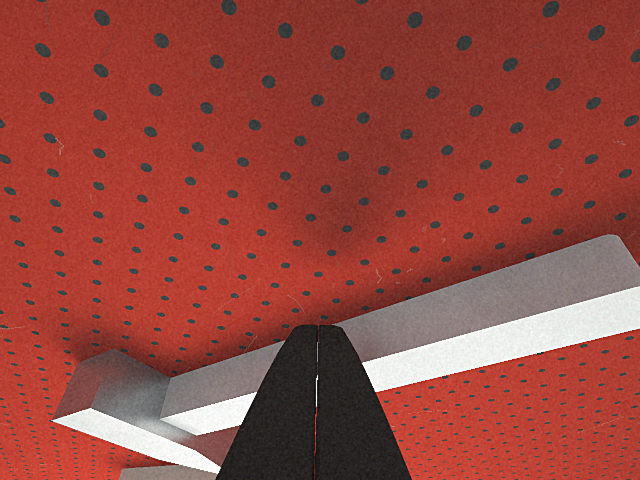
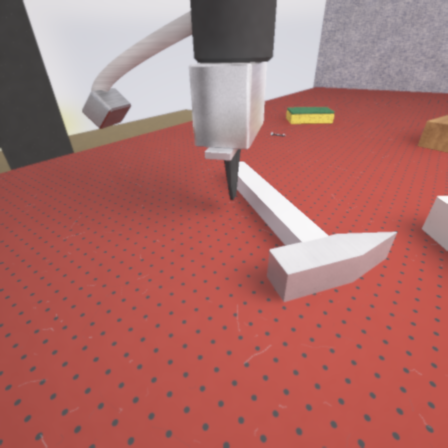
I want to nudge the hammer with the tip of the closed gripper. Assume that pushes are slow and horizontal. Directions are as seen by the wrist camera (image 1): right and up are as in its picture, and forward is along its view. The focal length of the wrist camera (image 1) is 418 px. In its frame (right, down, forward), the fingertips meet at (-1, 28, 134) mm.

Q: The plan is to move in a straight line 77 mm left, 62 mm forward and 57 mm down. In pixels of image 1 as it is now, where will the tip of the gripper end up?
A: (154, 422)

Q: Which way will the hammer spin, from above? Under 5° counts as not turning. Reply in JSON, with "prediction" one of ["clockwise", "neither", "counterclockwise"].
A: {"prediction": "neither"}

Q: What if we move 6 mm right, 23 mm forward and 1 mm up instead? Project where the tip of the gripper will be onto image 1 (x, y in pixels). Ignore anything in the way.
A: (335, 312)

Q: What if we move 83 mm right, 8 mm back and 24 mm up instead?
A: (593, 253)
